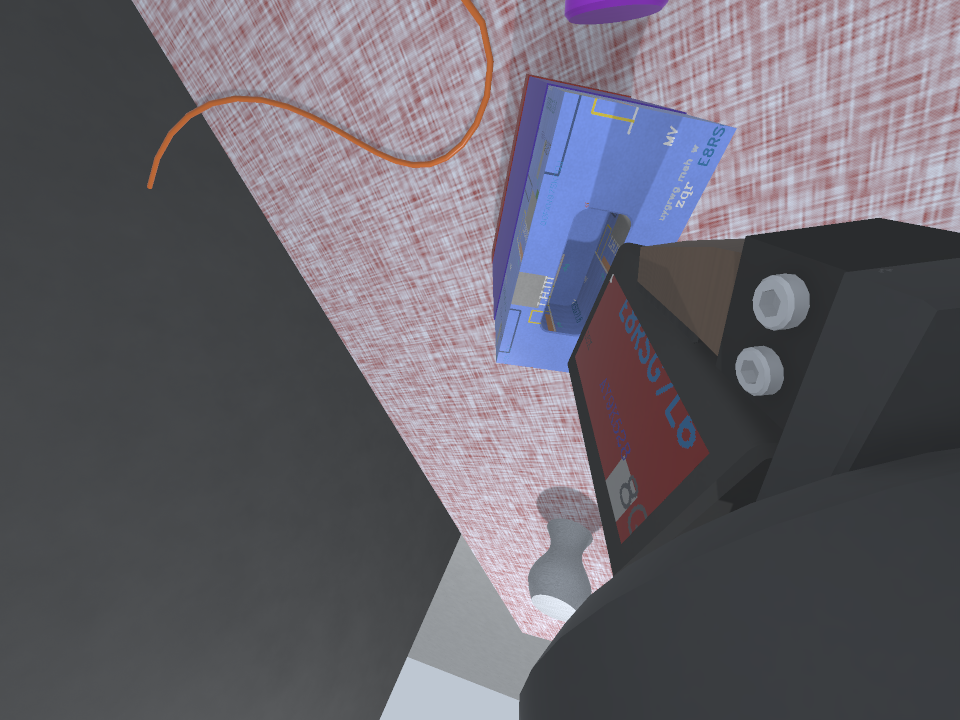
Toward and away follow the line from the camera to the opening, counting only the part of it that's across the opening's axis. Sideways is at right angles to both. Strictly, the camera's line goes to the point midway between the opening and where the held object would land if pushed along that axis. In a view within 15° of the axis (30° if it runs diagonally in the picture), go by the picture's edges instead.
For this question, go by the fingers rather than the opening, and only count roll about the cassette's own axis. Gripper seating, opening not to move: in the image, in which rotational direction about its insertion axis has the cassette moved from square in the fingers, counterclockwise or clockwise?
Clockwise
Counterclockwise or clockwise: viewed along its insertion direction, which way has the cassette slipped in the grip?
It has slipped clockwise in the grip.
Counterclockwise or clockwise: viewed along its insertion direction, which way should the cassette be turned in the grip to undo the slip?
It should be turned counterclockwise in the grip.
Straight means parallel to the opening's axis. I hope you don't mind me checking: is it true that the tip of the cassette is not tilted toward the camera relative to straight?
Yes
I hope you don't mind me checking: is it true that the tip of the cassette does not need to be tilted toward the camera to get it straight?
No
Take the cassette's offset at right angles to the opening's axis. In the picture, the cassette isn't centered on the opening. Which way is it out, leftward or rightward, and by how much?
Rightward, 4.4 mm
